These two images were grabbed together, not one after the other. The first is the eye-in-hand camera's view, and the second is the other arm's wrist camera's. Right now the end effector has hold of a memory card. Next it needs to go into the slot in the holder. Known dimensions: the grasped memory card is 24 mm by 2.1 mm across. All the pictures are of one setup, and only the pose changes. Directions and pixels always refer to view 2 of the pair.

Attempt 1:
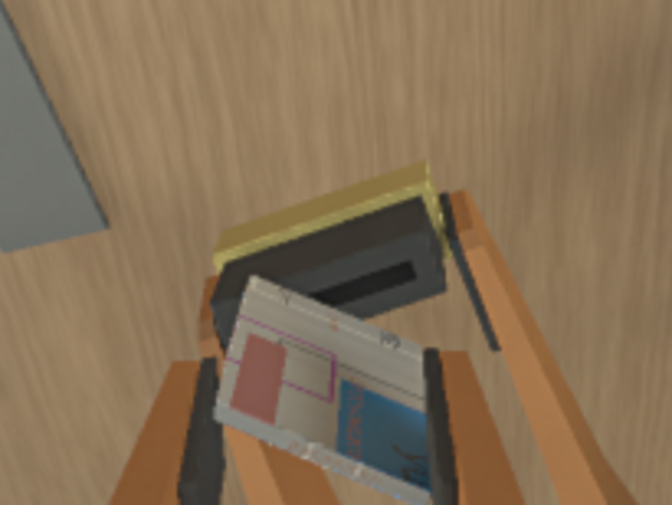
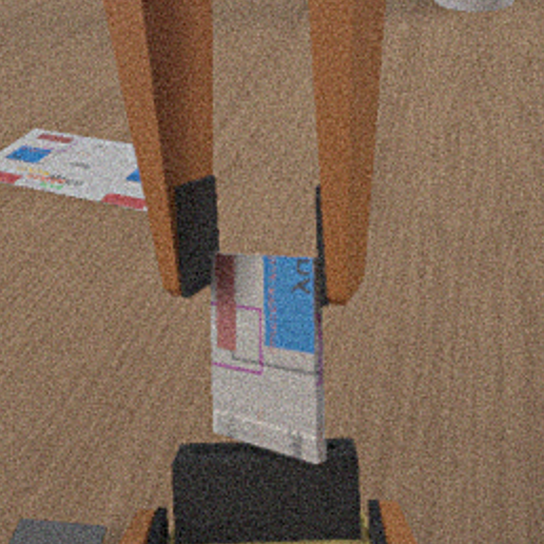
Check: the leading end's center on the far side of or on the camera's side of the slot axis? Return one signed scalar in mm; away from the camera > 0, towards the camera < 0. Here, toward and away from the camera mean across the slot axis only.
-2.0
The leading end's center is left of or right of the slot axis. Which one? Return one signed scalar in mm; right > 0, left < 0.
0.1
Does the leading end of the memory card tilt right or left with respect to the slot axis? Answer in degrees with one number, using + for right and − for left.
-1
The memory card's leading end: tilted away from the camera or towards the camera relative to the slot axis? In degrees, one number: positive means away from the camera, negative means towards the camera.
-1
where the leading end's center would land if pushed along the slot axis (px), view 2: x=266, y=453
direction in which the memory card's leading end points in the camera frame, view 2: [0.02, 1.00, 0.00]
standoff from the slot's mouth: 1.2 mm

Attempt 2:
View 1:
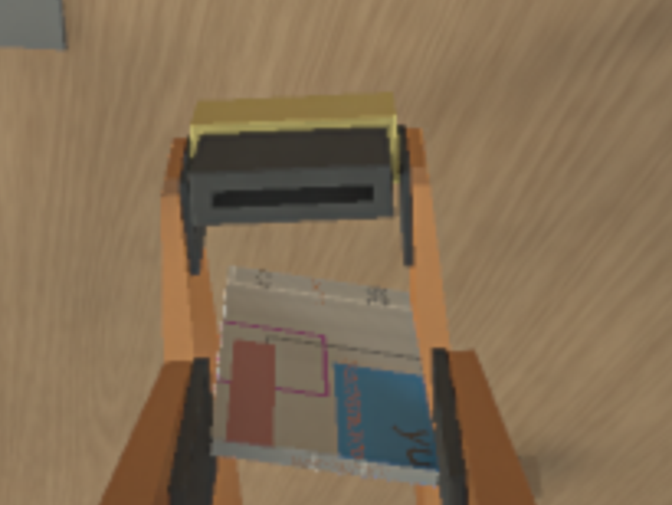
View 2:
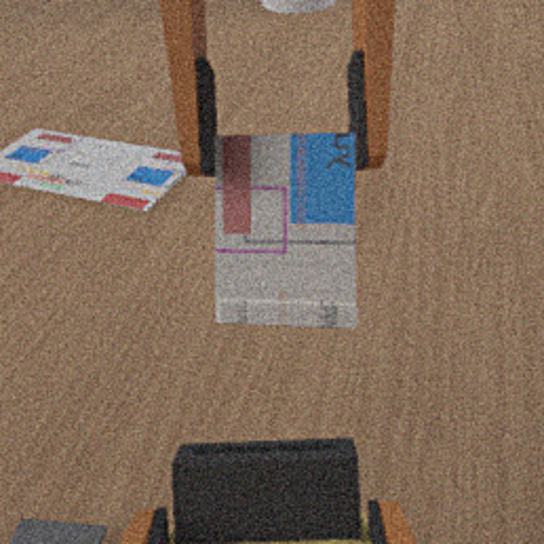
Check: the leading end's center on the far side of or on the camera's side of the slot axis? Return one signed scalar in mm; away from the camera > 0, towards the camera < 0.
-1.6
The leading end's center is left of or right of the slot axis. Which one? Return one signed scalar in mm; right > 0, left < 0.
4.1
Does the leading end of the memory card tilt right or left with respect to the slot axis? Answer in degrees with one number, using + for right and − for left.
-2
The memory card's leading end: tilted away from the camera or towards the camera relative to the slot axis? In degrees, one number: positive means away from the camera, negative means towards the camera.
0
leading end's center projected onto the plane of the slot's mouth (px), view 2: x=290, y=451
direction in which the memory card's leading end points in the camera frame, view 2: [0.00, 1.00, 0.01]
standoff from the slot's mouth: 21.3 mm

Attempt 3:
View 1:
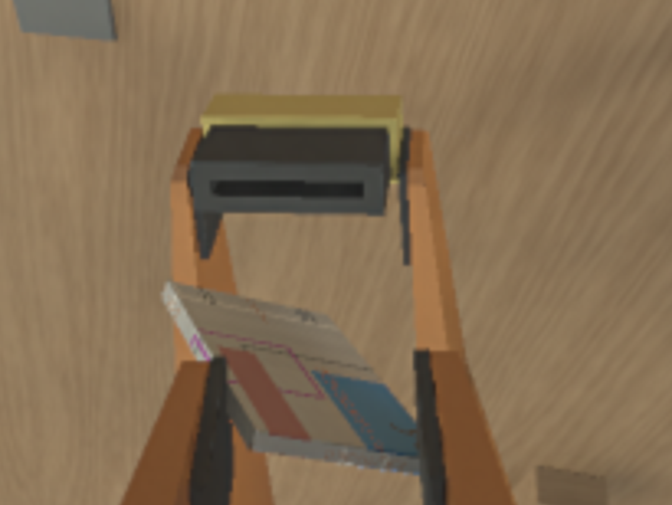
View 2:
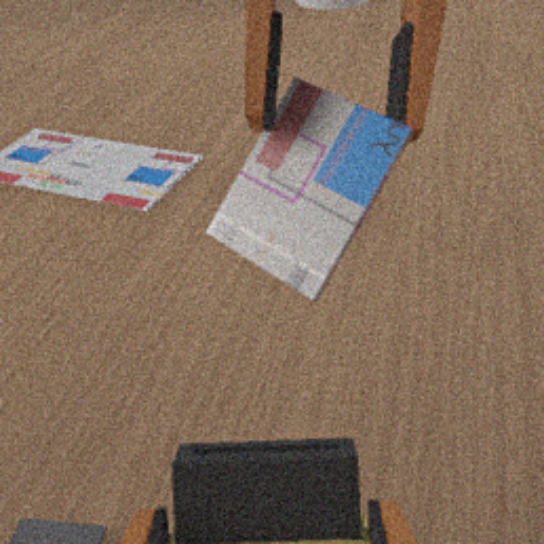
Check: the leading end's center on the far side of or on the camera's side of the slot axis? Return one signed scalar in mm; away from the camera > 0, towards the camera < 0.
-0.2
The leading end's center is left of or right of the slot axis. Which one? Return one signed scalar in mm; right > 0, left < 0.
0.2
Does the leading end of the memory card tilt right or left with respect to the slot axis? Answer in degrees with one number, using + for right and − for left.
-32
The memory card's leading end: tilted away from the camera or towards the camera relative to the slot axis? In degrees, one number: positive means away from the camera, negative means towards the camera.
0
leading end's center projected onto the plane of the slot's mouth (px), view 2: x=266, y=449
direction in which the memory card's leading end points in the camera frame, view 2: [-0.50, 0.87, -0.01]
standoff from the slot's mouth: 31.2 mm

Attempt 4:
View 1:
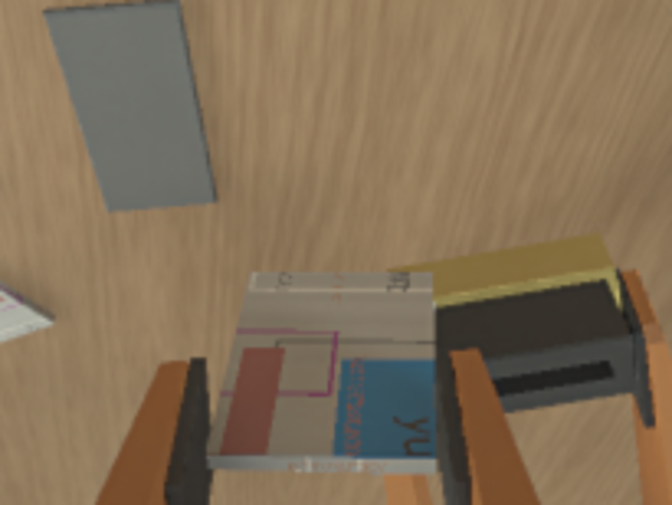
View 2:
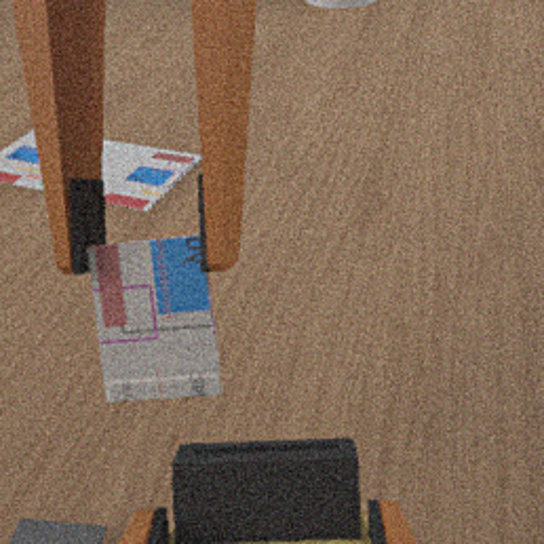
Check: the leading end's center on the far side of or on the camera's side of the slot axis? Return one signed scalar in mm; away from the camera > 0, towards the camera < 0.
24.3
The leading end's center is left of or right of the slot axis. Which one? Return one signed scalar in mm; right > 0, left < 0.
-18.2
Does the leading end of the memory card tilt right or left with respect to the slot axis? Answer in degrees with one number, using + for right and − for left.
4
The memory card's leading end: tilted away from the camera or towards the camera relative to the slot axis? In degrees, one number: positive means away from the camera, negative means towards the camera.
1
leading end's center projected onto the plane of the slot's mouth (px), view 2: x=165, y=413
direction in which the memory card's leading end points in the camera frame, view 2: [0.11, 0.99, 0.03]
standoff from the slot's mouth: 3.2 mm

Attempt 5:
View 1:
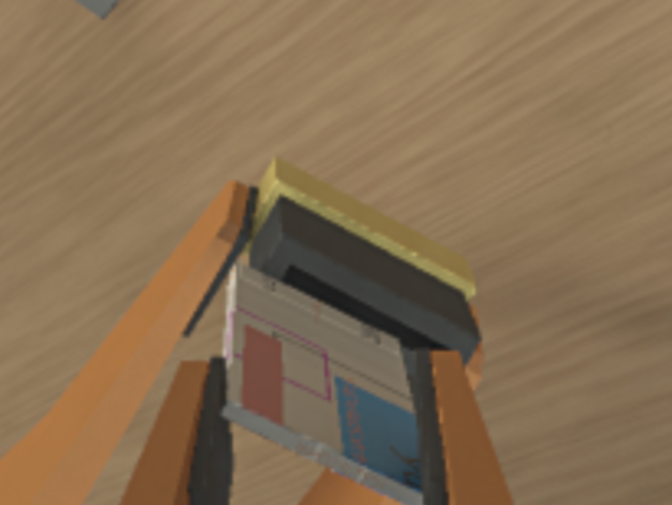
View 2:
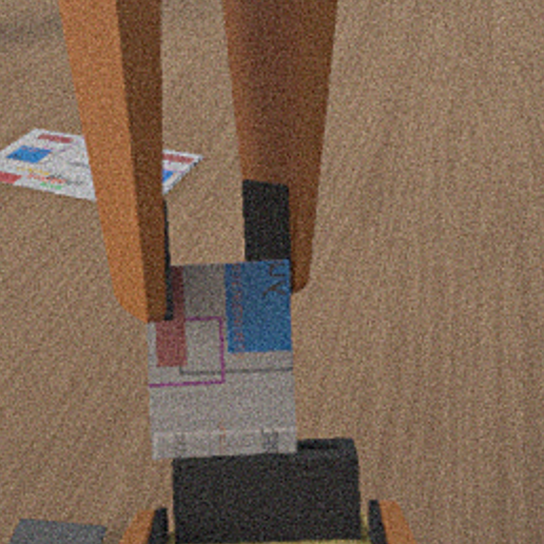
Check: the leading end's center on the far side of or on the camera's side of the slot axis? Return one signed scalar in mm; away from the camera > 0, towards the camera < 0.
-1.7
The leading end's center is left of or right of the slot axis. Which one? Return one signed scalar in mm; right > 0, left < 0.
-6.9
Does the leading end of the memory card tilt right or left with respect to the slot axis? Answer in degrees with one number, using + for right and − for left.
0
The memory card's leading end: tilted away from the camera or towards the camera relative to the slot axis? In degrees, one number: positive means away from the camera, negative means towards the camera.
0
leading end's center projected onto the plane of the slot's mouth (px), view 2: x=224, y=455
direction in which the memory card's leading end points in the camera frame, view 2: [0.04, 1.00, 0.01]
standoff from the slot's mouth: 0.2 mm

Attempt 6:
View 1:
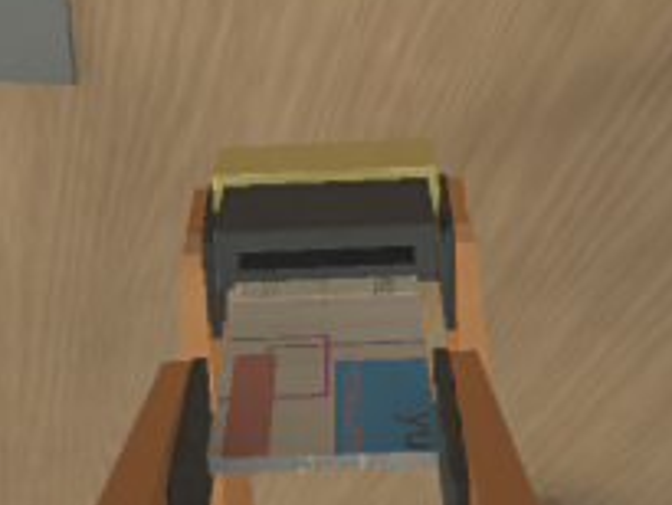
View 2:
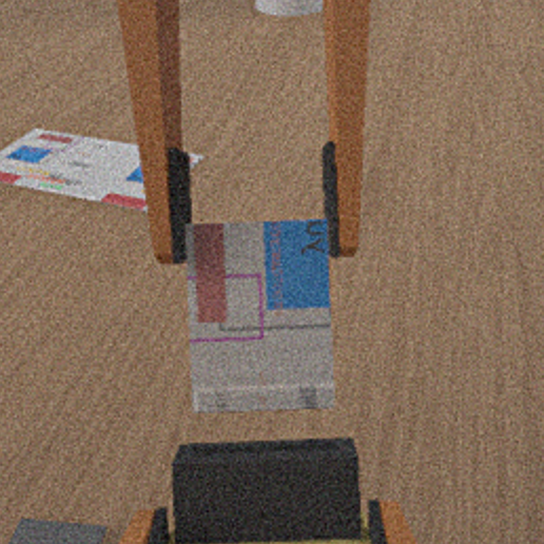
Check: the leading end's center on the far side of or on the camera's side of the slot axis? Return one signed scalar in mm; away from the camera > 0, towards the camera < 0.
0.0
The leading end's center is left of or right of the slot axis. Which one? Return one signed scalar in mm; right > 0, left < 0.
0.0
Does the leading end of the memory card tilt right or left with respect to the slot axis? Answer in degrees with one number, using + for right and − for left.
0
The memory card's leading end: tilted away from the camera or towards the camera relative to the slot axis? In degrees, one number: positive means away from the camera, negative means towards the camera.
0
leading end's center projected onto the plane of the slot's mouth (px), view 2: x=265, y=448
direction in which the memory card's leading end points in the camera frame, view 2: [0.04, 1.00, 0.01]
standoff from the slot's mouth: 6.7 mm
